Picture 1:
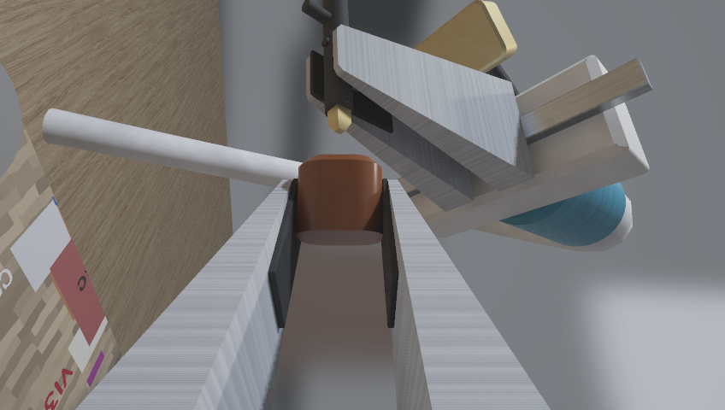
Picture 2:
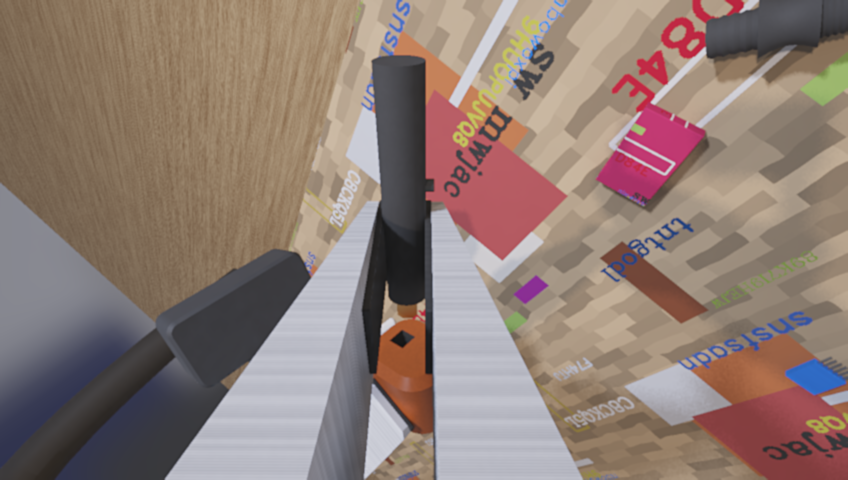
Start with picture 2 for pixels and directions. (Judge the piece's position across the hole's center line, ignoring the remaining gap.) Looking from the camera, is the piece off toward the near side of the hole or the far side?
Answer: Near side

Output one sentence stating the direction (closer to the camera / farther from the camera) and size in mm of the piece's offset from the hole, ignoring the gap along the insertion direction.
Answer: The piece is 4.2 mm closer to the camera.

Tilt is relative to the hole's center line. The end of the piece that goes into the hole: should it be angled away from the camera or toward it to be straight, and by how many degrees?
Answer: Toward the camera, 5°

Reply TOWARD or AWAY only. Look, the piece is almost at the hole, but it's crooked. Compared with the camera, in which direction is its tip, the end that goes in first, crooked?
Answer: AWAY

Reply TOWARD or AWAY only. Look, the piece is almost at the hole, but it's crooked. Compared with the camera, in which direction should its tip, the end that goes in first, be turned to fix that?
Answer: TOWARD

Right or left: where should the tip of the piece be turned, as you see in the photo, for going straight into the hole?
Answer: right

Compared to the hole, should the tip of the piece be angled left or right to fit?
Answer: Right.

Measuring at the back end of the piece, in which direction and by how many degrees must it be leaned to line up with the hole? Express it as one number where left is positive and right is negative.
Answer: +7°

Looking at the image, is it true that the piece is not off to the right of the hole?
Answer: No
